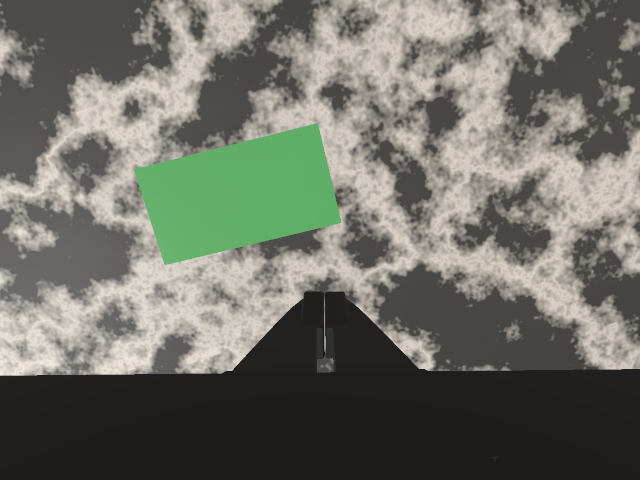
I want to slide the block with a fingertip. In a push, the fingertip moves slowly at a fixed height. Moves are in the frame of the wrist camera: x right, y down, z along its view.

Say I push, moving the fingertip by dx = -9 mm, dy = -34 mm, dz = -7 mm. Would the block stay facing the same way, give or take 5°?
No

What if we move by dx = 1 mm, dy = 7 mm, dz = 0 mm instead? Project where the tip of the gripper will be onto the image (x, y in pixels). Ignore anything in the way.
(326, 325)

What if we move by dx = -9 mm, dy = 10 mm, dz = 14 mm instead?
(300, 325)

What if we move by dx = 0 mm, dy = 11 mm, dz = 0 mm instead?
(324, 337)
